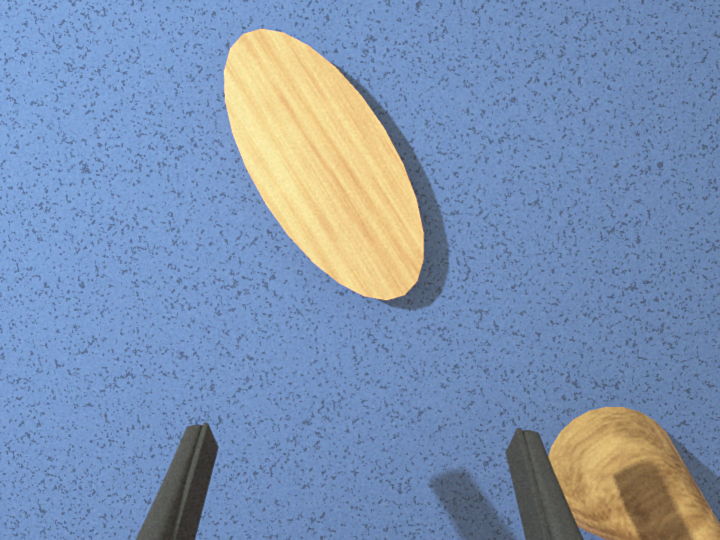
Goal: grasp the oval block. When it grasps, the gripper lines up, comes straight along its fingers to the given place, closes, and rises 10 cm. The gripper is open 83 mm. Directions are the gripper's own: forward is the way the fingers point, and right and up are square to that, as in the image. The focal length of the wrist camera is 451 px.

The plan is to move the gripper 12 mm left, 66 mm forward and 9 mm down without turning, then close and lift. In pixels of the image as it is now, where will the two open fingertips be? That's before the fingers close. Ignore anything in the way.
(231, 290) and (438, 293)

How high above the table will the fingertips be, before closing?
22 mm

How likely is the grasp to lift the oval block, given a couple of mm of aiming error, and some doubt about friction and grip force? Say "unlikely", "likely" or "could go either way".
unlikely

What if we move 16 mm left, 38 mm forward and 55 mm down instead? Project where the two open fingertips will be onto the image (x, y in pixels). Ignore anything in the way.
(227, 413) and (422, 416)

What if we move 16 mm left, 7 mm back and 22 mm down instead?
(170, 489) and (445, 494)

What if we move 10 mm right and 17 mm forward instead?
(261, 382) and (531, 386)
